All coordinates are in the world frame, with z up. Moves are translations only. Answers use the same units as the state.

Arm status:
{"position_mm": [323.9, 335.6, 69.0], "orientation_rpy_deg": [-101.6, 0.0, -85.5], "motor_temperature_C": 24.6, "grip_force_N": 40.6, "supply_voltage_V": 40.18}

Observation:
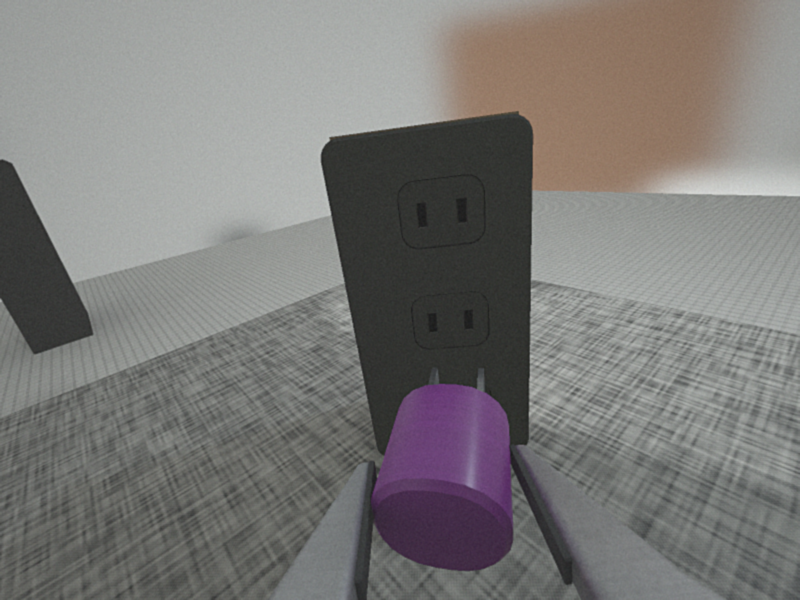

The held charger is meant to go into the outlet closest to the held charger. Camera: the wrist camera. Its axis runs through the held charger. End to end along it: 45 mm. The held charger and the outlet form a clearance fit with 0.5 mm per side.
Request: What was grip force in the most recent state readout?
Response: 40.6 N
